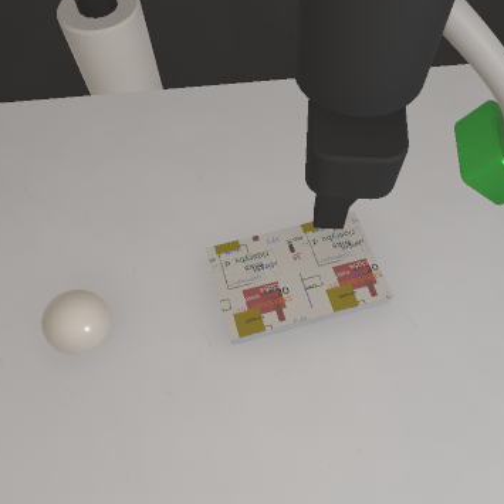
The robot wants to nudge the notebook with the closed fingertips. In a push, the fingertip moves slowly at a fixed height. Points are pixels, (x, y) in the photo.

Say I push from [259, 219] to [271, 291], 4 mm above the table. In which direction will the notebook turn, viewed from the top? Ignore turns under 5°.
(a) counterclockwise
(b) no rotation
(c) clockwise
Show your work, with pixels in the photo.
In the photo, it goes mostly down.
The center of mass is at [296, 274].
The push's line passes left of the center of mass.
Pushing down, left of the center of mass, turns it counterclockwise.
Answer: a
